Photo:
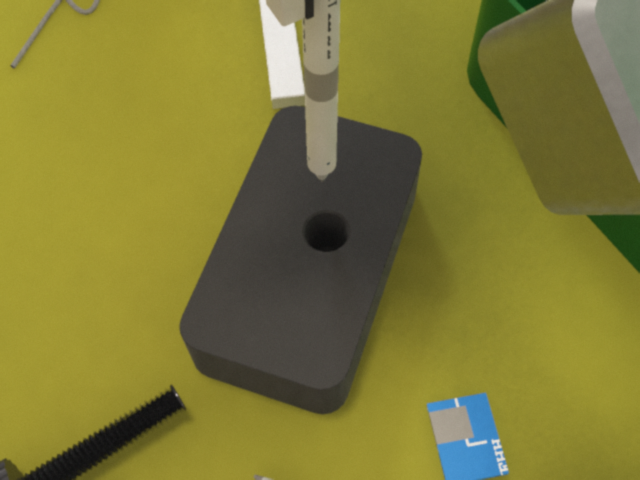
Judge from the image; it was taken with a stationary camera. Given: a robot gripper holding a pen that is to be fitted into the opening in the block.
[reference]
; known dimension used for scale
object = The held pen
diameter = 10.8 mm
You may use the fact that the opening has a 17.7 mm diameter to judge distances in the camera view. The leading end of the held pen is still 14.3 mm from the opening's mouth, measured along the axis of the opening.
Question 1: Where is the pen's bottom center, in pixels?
(321, 180)
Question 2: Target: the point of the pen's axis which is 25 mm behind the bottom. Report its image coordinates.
(321, 146)
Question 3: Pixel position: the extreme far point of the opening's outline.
(325, 211)
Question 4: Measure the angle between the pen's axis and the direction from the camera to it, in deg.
29
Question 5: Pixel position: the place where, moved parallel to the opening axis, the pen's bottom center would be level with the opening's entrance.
(322, 199)
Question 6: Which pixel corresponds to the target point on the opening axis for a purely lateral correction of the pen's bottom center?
(326, 213)
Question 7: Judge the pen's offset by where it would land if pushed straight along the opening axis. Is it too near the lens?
No
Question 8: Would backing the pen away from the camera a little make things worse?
Yes
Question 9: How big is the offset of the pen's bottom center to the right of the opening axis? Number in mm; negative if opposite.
-1.3
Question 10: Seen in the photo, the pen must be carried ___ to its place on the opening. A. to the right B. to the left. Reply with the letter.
A
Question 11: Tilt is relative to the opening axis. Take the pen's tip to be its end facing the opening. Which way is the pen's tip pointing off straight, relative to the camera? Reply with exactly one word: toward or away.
away
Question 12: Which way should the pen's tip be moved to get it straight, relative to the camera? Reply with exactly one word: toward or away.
toward
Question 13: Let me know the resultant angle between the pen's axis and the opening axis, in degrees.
3
